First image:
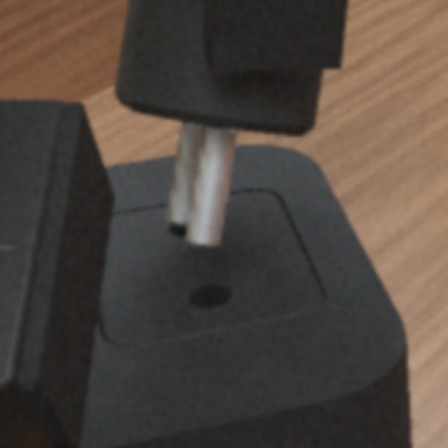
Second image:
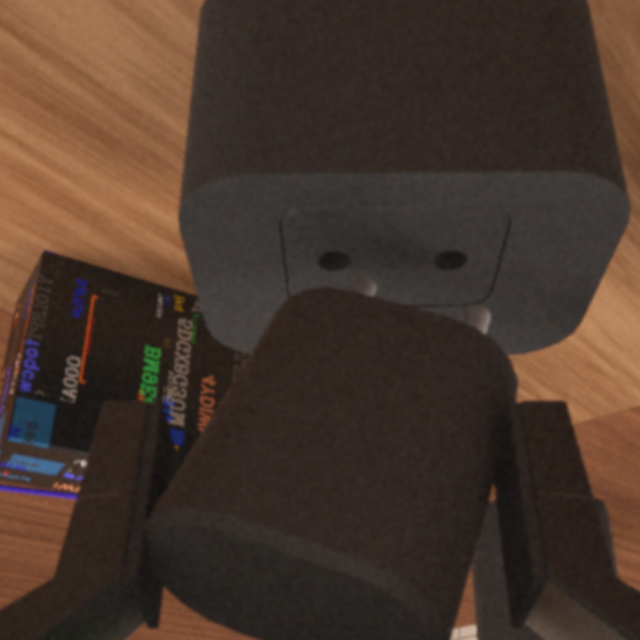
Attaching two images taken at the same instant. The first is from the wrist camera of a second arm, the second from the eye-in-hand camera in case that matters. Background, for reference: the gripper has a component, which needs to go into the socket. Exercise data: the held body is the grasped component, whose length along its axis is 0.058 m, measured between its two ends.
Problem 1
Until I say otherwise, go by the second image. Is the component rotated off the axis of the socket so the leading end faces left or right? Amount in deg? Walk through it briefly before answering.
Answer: Leading end at (420, 298)
50 mm back along its center line: (311, 545)
If it were straight, that would be at (438, 615)
The difference has a component of 118.8 px left
At about 7.84 px/mm, that's 118.8 / 7.84 = 15.2 mm
Its rear end leans asin(15.2 / 50) = 18° that way, so its leading end points right
Final answer: right, 18°
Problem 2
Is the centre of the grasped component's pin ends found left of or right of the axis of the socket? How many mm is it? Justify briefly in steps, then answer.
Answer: Leading end at (420, 298), socket at (392, 261)
Gap along the axis ≈ 6.5 mm
Pushed straight in, it lands at (418, 264)
Its miss has a component of 25.6 px right
Scale that way ≈ 6.1 px/mm
Offset = 25.6 / 6.1 = 4.2 mm
Final answer: right, 4.2 mm
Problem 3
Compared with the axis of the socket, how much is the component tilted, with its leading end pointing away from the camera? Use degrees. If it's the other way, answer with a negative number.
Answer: 20
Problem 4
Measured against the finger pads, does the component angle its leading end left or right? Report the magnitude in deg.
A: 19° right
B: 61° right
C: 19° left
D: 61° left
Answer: A
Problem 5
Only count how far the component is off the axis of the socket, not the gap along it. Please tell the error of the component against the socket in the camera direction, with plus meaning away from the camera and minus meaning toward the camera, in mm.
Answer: +1.5 mm
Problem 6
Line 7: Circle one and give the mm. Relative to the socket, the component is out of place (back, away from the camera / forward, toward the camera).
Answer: Back, away from the camera, 1.5 mm
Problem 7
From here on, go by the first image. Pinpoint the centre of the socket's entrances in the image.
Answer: (199, 260)
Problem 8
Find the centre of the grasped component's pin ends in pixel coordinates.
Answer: (191, 234)
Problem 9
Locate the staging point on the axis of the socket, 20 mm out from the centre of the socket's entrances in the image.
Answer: (184, 126)
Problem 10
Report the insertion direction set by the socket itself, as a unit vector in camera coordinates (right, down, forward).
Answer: [0.04, 0.93, 0.36]
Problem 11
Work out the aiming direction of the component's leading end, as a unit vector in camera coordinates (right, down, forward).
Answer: [-0.15, 0.99, -0.05]
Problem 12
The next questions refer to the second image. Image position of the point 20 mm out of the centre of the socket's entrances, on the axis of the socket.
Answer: (396, 369)
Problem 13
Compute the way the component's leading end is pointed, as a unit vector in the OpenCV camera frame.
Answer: [0.33, -0.65, 0.69]
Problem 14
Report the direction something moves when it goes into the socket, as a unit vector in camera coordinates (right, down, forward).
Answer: [0.00, -0.88, 0.48]
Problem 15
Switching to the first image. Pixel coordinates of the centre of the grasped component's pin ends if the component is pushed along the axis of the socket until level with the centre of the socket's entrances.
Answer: (196, 277)
